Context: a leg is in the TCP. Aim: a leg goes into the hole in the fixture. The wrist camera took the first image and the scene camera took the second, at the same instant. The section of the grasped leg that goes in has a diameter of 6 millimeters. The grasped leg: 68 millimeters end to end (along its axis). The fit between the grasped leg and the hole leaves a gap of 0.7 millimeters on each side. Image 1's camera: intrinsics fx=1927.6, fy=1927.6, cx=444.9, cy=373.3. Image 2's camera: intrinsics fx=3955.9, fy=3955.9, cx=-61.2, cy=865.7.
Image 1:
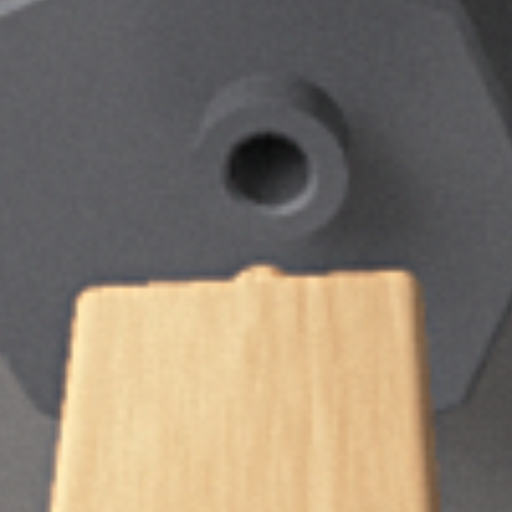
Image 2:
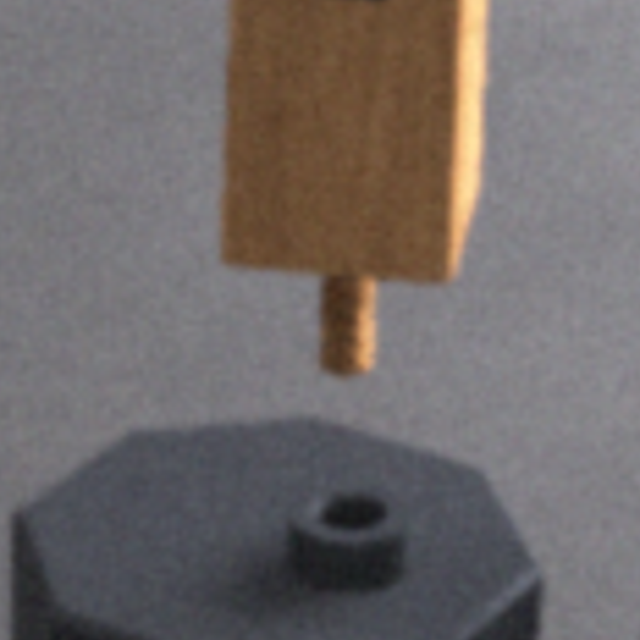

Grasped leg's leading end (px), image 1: x=263, y=295
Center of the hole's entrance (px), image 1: x=270, y=174
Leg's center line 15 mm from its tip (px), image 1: x=262, y=396
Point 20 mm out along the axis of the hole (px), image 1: x=254, y=286
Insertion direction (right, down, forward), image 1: [-0.01, -0.55, 0.83]
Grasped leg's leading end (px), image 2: x=344, y=364
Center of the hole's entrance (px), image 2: x=349, y=512
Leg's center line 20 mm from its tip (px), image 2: x=350, y=206
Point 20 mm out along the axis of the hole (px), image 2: x=359, y=356
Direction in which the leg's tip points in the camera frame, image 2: [0.03, 0.79, 0.61]
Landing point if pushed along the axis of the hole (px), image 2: x=335, y=513
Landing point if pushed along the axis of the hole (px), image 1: x=278, y=188

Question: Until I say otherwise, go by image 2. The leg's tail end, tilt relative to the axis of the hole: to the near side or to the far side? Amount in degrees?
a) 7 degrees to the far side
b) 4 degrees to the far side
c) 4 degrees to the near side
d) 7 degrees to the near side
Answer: c

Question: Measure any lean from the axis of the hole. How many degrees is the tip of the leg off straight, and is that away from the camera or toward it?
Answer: 4°, away from the camera

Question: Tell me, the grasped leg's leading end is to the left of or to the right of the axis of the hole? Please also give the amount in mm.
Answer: 1.6 mm left

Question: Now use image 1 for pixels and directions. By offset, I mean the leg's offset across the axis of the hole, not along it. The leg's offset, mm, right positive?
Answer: 0.9 mm

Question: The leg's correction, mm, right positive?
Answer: -0.9 mm
